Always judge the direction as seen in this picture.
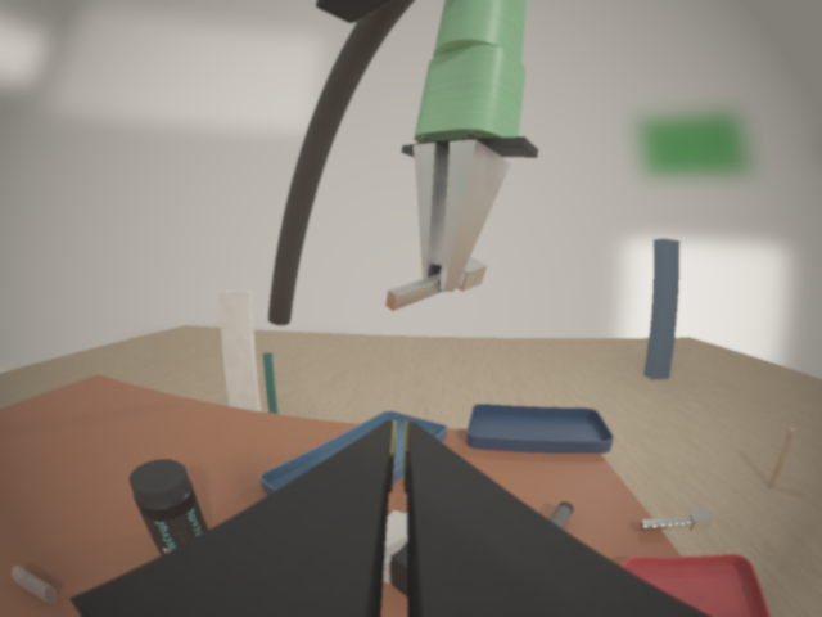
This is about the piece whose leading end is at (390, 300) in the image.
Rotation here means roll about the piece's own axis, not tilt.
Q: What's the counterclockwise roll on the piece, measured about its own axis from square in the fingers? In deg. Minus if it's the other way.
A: -16
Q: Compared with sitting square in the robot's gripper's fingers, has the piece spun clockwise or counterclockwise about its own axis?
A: Clockwise
